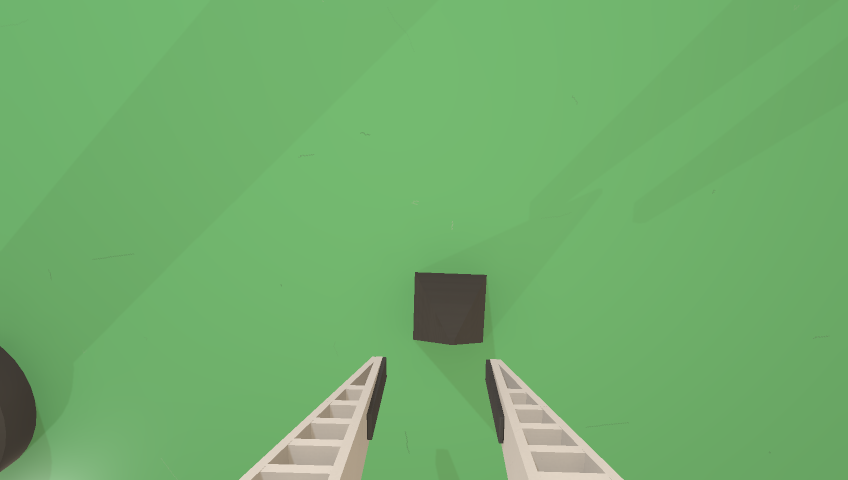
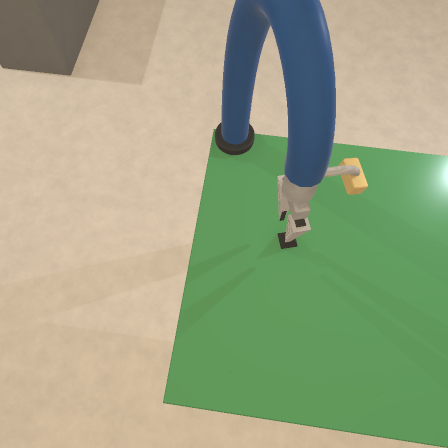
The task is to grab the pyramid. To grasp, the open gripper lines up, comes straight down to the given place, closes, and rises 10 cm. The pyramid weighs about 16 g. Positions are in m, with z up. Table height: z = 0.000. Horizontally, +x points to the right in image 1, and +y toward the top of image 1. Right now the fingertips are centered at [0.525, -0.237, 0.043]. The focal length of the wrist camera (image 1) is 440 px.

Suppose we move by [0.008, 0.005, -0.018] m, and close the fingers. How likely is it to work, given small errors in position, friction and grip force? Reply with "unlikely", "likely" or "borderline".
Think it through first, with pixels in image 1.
Open fingertips: [410, 338] and [500, 339]
Their height above the table: 0.024 m
Way in: clear.
The fingers overlap it by 0.017 m from their tips.
Width at the pads: 0.015 m
Once gripped, the pads press on it about 20° from head-on.
Weight: about 16 g
Center of mass: [449, 315], 0.005 m horizontally from the middle of where it's gripped
The pads can hold that.
Answer: likely

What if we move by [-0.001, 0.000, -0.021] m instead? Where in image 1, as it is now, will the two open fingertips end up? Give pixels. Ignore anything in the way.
[388, 345] and [477, 347]

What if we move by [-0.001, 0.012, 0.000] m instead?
[383, 339] and [483, 341]

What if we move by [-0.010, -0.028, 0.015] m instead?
[357, 451] and [461, 454]

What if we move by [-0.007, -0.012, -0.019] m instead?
[377, 372] and [465, 374]
